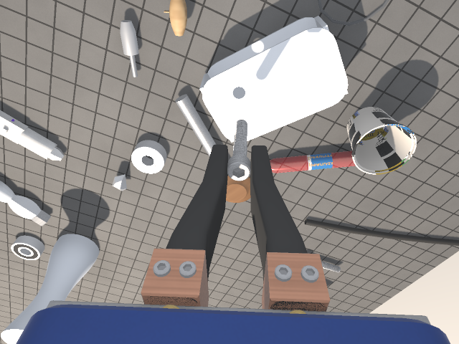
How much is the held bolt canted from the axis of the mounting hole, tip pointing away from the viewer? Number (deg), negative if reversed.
0

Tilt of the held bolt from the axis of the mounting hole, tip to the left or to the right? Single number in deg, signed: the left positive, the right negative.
-1

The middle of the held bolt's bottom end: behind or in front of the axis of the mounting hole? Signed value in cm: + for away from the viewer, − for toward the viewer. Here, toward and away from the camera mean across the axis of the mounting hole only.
0.9

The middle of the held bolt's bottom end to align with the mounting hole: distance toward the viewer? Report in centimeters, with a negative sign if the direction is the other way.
0.9
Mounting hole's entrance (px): (239, 93)
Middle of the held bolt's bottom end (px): (241, 124)
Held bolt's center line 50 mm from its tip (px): (238, 170)
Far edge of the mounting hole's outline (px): (238, 99)
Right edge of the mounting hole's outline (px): (245, 93)
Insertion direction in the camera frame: [0.04, -0.61, 0.79]
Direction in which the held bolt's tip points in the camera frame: [0.06, -0.61, 0.79]
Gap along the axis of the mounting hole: 2.8 cm
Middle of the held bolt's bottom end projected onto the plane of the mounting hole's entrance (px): (242, 105)
